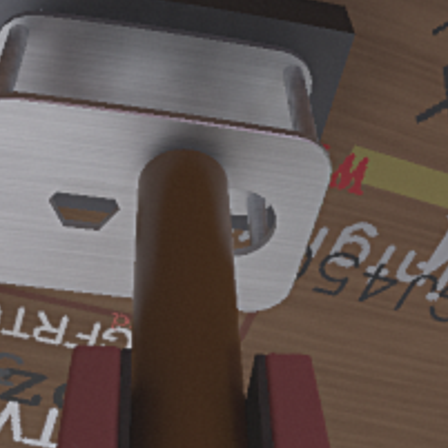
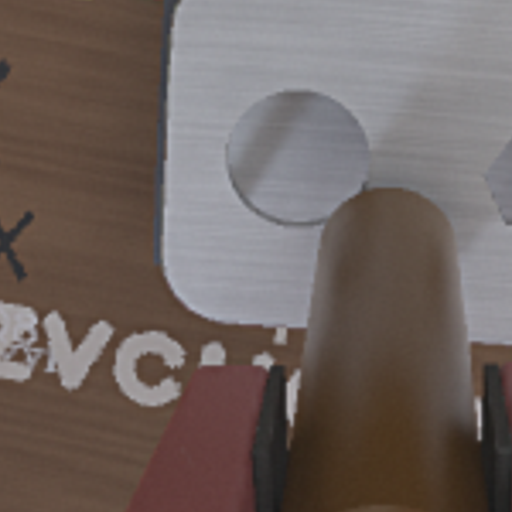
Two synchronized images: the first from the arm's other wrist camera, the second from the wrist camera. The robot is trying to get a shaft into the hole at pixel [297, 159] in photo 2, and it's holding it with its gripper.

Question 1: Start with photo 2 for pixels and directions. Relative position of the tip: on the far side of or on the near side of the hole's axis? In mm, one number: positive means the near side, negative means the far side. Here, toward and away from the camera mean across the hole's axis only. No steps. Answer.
-10
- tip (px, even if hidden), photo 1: (182, 180)
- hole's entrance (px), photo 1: (232, 223)
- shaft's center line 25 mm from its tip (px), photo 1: (184, 259)
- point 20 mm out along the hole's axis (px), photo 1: (237, 286)
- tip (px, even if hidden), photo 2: (388, 248)
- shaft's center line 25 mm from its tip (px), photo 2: (386, 319)
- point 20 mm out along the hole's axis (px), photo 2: (286, 206)
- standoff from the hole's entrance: 2 mm
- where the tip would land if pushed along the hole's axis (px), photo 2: (388, 244)
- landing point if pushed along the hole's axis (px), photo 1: (182, 175)
